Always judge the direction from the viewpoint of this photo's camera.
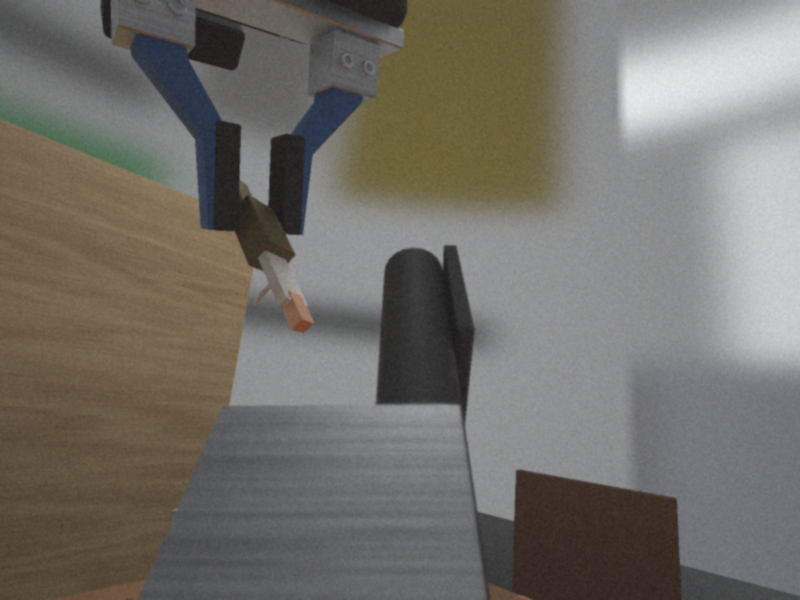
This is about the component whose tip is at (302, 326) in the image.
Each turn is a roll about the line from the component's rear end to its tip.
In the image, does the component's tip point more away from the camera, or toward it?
Toward
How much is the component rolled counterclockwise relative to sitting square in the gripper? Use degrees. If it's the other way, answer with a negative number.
-25
